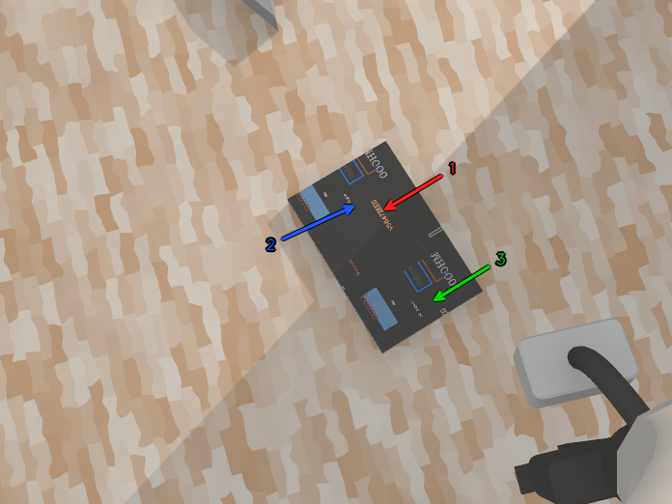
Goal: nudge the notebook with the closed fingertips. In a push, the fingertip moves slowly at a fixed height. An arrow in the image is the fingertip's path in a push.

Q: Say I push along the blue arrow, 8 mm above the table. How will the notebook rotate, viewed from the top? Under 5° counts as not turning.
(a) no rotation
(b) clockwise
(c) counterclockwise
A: b
